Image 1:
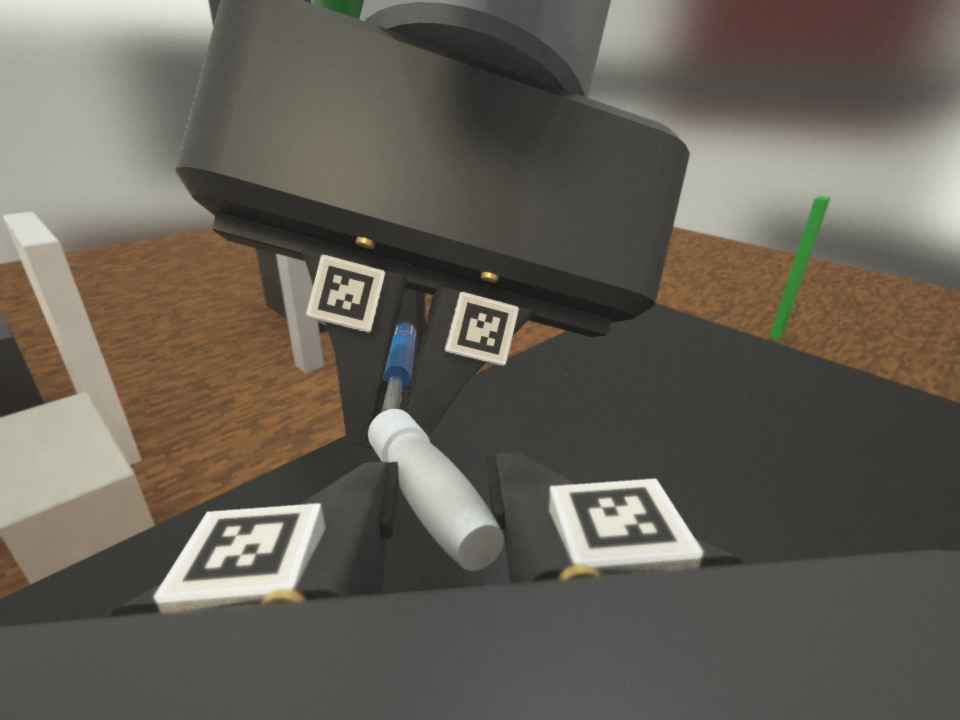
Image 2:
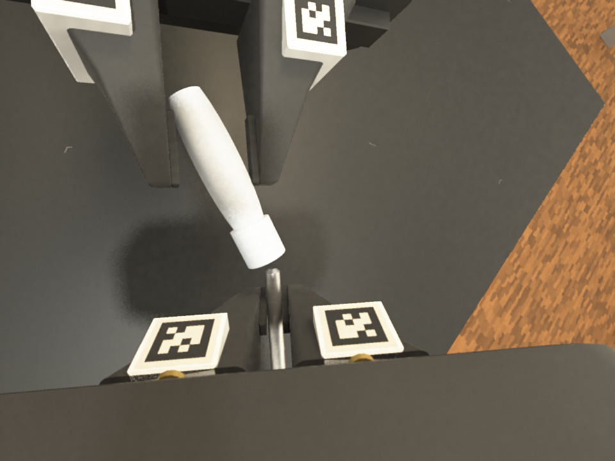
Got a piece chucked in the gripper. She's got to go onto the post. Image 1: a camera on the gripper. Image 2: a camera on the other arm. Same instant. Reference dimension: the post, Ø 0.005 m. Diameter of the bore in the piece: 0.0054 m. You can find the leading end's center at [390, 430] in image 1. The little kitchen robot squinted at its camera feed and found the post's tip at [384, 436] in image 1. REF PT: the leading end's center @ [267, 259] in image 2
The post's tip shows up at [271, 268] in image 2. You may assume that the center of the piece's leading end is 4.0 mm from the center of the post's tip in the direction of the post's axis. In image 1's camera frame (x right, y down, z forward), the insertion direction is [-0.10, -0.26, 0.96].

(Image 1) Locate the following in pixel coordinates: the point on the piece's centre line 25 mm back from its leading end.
[425, 475]
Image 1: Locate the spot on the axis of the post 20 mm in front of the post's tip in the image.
[378, 469]
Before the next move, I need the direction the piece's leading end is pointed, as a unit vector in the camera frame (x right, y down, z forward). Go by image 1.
[-0.46, -0.30, 0.84]
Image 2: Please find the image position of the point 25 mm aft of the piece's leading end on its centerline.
[229, 185]
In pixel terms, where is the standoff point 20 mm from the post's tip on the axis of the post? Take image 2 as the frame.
[267, 206]
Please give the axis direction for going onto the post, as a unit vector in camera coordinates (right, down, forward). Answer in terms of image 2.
[0.05, 0.99, 0.16]
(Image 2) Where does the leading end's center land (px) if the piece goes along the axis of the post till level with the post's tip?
[268, 271]
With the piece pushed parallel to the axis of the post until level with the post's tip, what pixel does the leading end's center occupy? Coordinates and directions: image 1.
[391, 424]
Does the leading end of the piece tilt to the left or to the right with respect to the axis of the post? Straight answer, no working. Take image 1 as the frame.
Left
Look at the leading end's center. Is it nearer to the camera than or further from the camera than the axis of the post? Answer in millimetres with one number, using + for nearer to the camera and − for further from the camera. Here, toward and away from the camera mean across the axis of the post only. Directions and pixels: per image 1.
+3.8
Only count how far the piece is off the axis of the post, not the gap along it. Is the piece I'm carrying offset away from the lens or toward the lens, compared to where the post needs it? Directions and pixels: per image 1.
It's offset toward the lens.
